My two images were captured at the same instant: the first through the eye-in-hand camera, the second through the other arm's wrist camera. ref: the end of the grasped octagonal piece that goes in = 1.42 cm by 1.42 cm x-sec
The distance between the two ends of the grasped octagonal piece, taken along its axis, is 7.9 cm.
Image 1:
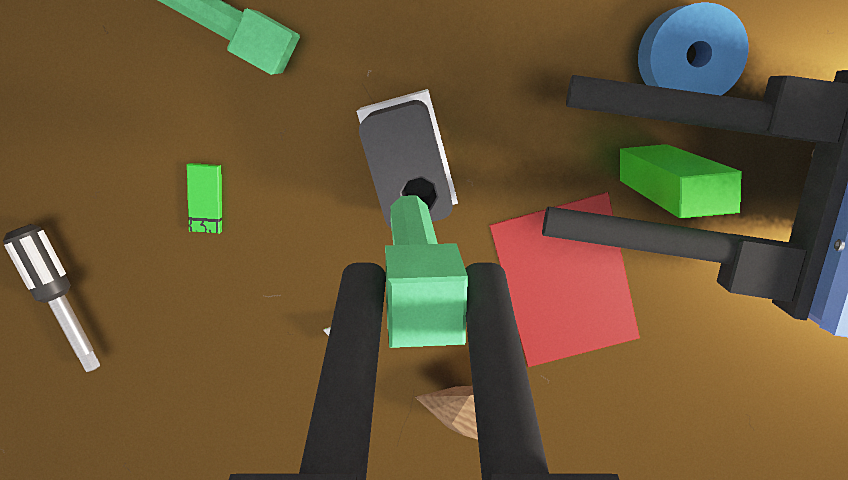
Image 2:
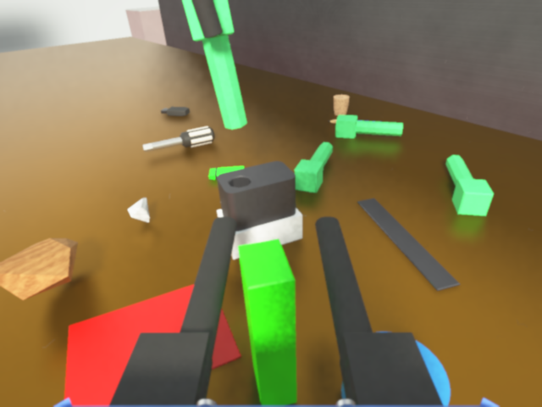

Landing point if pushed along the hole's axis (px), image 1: [410, 191]
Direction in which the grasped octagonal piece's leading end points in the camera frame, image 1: [-0.09, -0.39, 0.92]
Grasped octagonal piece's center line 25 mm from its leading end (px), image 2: [226, 85]

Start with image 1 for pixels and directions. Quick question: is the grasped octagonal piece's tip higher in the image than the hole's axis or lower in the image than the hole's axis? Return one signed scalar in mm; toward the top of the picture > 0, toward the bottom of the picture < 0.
1.5

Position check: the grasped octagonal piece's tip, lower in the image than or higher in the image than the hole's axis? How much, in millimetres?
1.5 mm higher

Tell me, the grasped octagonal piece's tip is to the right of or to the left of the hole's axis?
Left
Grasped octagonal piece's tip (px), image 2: [235, 123]
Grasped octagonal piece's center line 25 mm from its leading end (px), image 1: [413, 238]
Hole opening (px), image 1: [419, 195]
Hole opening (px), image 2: [240, 181]
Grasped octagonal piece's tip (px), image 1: [408, 213]
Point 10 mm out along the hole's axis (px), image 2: [238, 168]
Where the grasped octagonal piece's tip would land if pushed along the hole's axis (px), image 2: [241, 178]

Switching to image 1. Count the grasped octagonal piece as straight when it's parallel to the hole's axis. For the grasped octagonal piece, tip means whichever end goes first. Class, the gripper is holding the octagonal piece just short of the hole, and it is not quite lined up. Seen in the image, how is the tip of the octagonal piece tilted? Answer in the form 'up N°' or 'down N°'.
up 7°
